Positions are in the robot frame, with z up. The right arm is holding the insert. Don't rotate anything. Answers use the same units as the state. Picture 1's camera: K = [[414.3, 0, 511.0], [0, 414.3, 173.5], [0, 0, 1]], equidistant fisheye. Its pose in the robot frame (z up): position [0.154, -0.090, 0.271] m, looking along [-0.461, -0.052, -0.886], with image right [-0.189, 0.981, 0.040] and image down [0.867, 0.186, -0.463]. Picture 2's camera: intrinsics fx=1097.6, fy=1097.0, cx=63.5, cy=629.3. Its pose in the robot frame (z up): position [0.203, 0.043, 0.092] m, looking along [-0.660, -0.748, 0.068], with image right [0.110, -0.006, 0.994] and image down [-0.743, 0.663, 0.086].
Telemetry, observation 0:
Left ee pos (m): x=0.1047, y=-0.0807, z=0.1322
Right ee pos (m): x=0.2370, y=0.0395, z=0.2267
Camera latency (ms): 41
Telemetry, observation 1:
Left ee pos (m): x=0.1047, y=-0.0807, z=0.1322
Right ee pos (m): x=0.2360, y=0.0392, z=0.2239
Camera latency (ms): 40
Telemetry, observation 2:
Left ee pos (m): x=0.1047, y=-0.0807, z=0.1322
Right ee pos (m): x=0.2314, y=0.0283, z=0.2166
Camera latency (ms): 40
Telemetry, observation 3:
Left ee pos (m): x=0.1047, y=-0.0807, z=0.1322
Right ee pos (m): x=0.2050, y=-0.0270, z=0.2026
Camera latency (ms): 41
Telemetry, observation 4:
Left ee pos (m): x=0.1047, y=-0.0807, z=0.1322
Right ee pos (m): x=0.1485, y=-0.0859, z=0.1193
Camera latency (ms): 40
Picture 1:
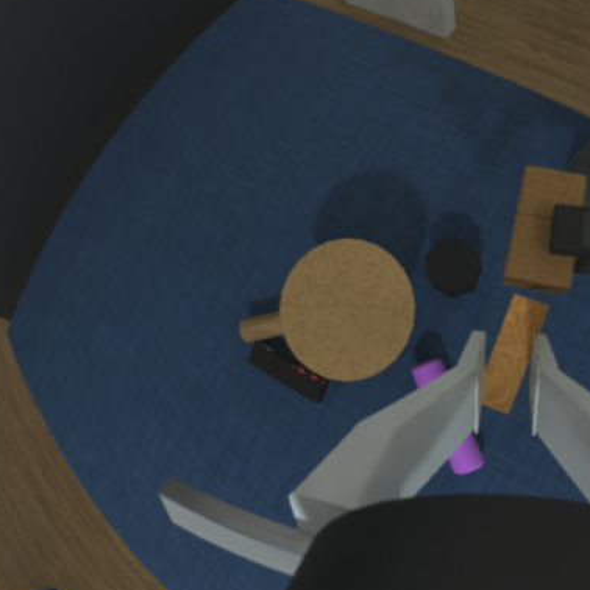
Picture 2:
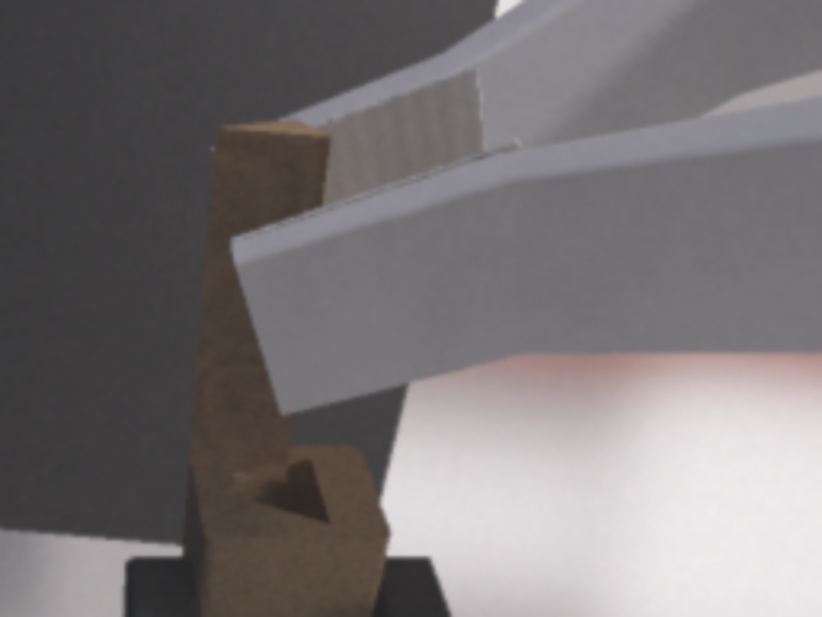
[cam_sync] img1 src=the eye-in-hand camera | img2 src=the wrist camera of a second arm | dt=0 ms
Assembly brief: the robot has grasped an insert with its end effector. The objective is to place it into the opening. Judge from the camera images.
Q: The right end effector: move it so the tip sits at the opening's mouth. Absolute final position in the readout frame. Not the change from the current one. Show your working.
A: Now at x=0.1485, y=-0.0859, z=0.1193
Move by x=-0.0040, y=-0.0005, z=0.0068
x: 0.1485 - 0.0040 = 0.1445
y: -0.0859 - 0.0005 = -0.0864
z: 0.1193 + 0.0068 = 0.1261
Final answer: x=0.1445, y=-0.0864, z=0.1261

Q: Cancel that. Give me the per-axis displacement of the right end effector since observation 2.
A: x=-0.0829, y=-0.1142, z=-0.0973

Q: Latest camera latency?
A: 40 ms
